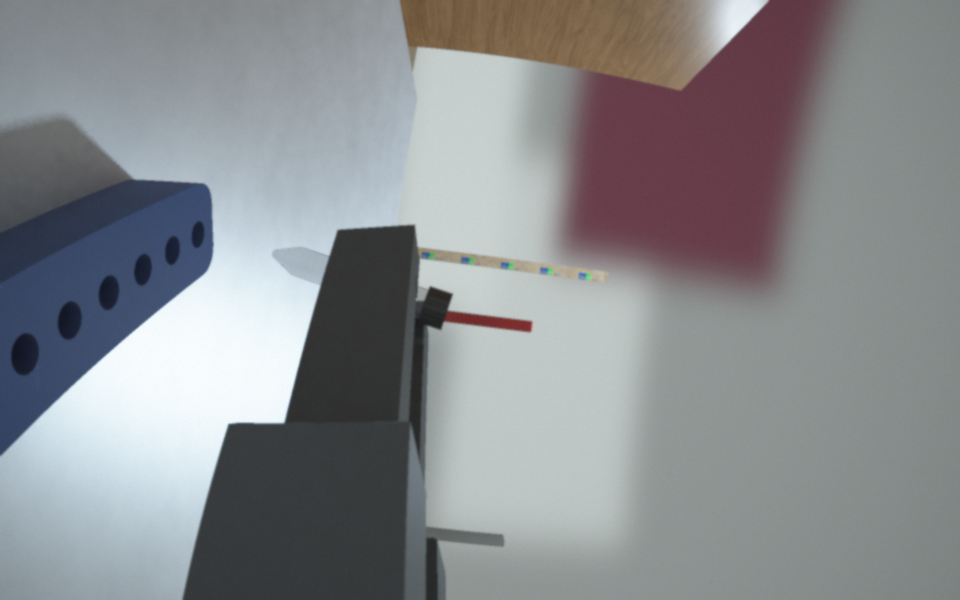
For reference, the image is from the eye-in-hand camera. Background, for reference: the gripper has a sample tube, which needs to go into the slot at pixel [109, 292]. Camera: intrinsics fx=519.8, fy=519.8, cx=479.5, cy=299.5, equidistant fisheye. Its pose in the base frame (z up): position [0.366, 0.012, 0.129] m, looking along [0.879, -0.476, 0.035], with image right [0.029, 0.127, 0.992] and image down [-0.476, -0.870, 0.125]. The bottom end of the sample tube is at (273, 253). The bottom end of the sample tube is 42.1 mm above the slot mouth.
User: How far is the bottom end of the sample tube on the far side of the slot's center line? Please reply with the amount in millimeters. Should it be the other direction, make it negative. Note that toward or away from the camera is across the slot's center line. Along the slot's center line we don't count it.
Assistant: 18.0

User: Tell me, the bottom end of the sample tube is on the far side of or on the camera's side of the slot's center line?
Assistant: far side

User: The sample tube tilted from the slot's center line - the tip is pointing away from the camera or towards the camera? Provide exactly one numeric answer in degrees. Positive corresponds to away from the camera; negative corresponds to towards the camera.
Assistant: -1

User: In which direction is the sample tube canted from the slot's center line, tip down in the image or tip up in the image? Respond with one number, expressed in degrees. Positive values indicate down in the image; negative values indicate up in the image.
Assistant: -11

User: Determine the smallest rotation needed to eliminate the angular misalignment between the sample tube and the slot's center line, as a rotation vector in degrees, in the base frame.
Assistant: [-10, 5, 0]

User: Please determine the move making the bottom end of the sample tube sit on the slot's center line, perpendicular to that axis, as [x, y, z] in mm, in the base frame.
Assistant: [-23.9, -5.6, 0.0]
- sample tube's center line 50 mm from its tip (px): (443, 310)
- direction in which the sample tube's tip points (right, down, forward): [-0.95, -0.32, -0.05]
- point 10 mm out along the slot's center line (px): (136, 297)
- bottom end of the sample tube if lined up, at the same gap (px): (239, 313)
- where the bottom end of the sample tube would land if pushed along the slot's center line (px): (151, 239)
